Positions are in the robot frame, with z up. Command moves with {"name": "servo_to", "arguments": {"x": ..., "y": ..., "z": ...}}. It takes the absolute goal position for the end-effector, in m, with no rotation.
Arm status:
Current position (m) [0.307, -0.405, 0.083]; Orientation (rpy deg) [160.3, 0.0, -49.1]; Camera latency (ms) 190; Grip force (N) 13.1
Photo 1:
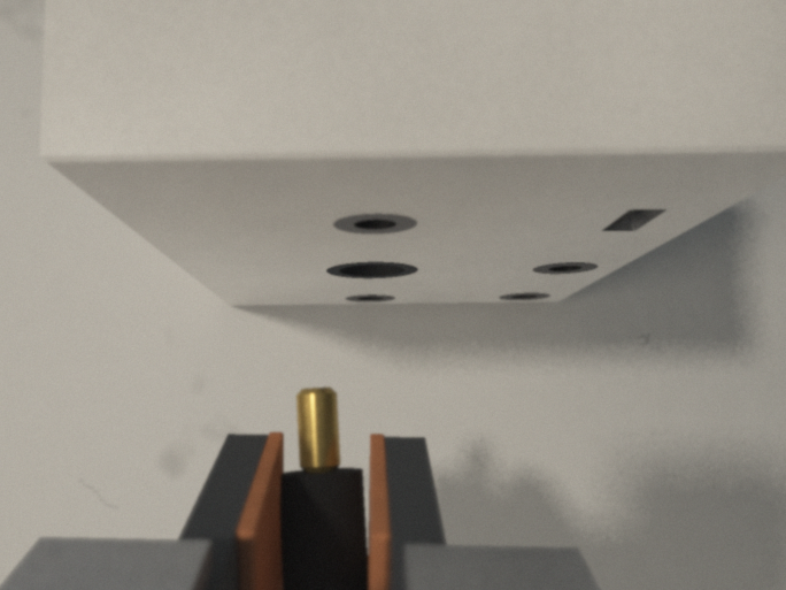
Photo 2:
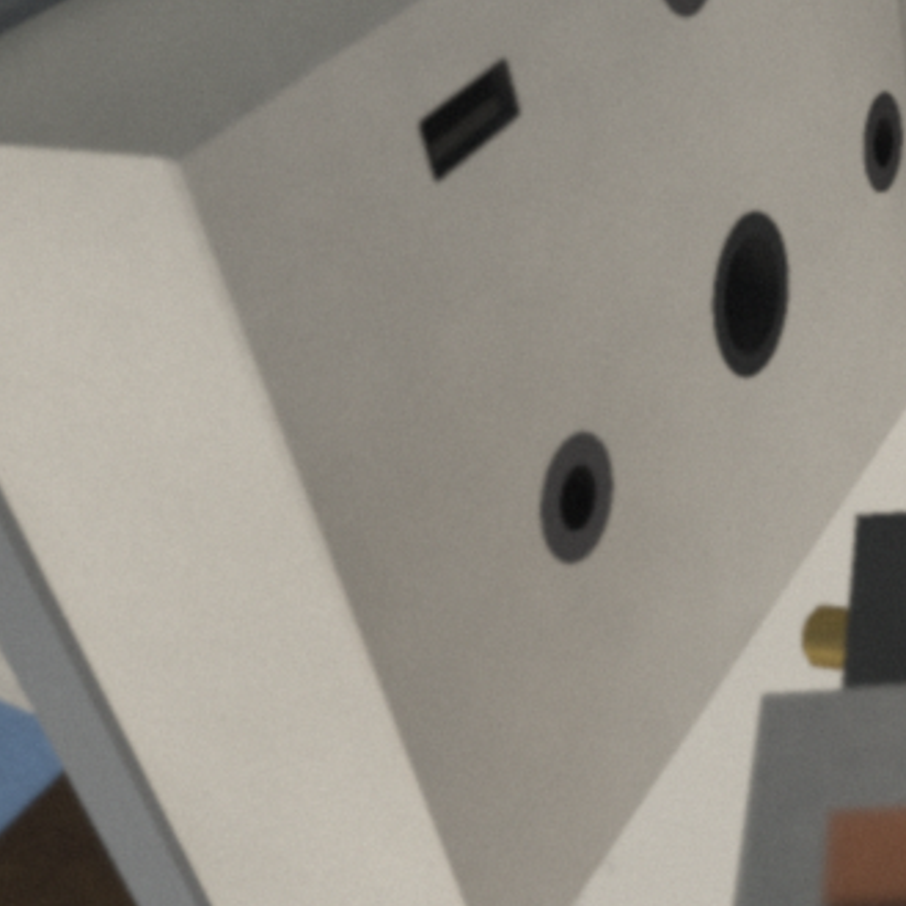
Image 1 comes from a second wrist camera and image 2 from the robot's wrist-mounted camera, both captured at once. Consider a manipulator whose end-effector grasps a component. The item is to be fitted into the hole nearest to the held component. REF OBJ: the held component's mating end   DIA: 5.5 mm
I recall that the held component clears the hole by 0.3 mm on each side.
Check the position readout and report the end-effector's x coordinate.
0.307 m
